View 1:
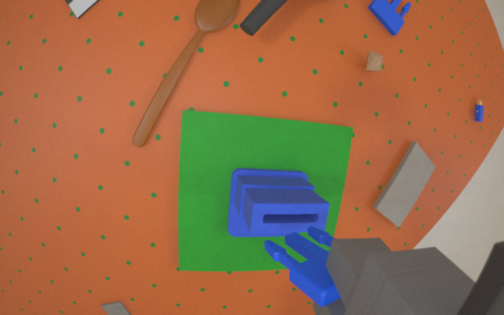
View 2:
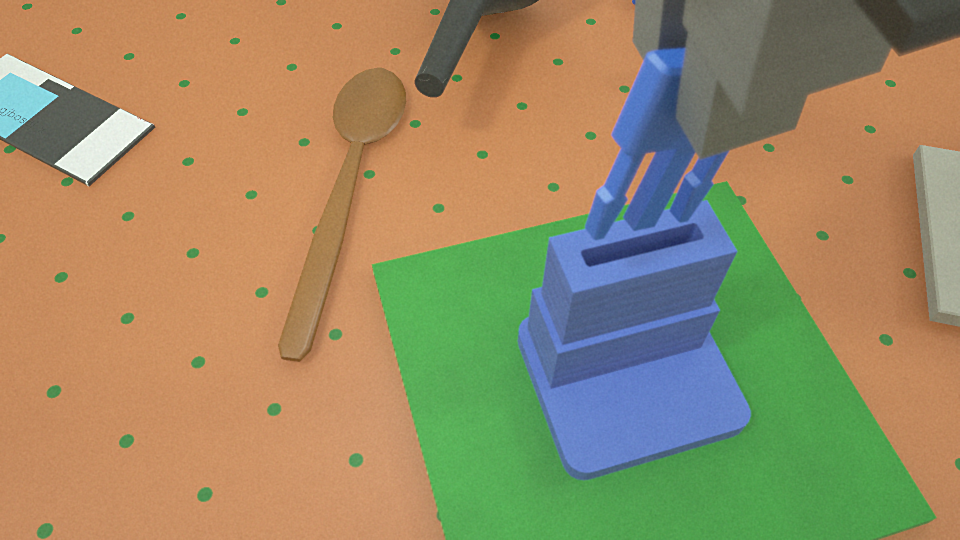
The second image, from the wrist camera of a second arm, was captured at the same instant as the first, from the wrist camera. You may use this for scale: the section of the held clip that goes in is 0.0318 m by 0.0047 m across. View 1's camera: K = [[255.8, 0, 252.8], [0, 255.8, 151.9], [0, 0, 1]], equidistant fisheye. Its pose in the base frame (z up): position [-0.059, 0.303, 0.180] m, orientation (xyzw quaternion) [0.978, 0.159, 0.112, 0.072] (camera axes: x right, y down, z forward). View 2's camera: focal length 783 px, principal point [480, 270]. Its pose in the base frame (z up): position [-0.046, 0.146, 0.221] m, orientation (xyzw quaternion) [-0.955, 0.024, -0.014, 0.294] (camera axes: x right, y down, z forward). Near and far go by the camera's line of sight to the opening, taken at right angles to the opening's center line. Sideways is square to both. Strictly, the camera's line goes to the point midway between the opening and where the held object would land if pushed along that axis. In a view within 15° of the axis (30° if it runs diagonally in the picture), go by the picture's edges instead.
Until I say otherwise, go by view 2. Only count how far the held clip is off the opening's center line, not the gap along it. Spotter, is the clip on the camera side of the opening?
Yes
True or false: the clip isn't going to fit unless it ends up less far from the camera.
False
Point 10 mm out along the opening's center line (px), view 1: [298, 226]
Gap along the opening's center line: 15 mm
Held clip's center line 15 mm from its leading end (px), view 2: [663, 175]
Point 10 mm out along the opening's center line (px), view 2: [650, 220]
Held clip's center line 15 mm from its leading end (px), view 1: [308, 249]
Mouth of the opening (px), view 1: [291, 218]
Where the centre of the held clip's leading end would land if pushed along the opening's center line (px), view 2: [627, 260]
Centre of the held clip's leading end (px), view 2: [638, 223]
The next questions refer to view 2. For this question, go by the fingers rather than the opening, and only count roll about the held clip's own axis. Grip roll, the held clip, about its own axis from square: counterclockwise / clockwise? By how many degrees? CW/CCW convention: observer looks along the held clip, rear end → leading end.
7 degrees counterclockwise
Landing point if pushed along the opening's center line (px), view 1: [280, 224]
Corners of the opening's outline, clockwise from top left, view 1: [263, 214], [318, 213], [317, 222], [262, 223]
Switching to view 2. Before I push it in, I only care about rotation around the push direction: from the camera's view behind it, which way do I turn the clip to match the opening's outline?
Clockwise
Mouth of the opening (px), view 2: [642, 244]
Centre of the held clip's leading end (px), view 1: [289, 237]
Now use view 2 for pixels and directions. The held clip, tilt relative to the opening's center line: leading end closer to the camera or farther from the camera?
Closer
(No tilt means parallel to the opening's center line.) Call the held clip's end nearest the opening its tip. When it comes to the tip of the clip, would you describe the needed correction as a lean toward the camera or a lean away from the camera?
Away
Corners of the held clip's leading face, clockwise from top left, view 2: [583, 226], [678, 207], [689, 221], [594, 240]
